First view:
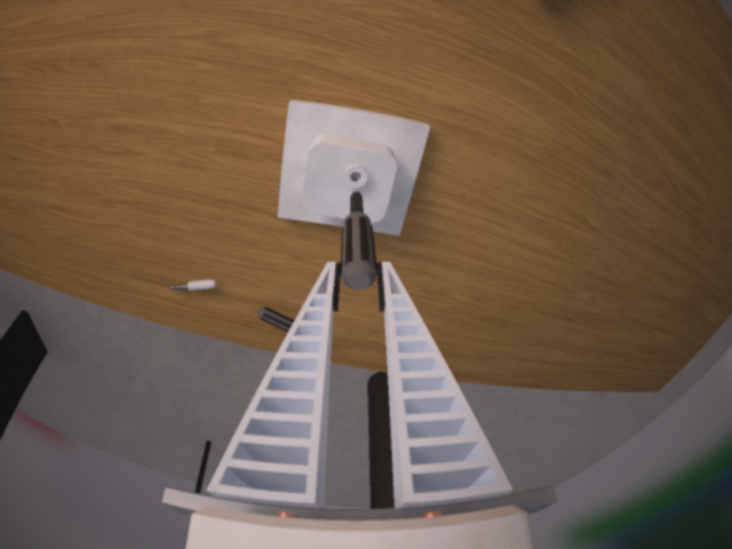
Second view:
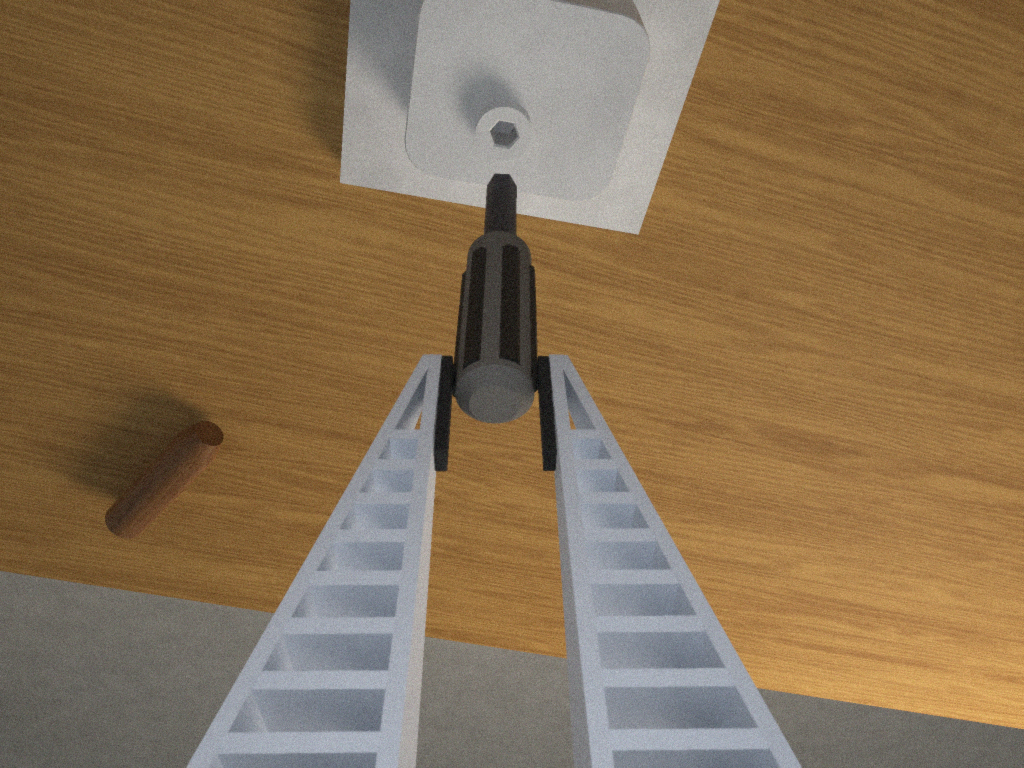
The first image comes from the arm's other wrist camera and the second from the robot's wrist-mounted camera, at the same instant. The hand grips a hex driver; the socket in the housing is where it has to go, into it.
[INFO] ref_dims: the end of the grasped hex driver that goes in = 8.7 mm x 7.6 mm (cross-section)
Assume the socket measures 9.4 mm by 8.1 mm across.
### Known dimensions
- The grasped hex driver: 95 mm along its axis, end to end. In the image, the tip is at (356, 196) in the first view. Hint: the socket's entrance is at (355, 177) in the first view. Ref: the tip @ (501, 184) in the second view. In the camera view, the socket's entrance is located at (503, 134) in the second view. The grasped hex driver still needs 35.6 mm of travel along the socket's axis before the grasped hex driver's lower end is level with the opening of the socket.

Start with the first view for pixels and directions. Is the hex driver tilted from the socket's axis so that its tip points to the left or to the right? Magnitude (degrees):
Left, 1 degree

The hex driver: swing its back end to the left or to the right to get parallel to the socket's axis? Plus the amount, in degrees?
Left, 1 degree

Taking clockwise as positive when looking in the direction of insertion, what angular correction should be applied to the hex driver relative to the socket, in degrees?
10°

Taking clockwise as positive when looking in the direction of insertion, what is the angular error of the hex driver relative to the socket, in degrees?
-10°
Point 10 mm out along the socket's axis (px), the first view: (355, 181)
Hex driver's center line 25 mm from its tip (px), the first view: (356, 212)
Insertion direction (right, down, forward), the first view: [-0.02, -0.61, 0.79]
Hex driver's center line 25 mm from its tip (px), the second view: (500, 228)
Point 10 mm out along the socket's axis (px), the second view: (503, 147)
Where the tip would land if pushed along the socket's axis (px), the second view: (502, 133)
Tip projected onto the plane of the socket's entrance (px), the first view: (356, 177)
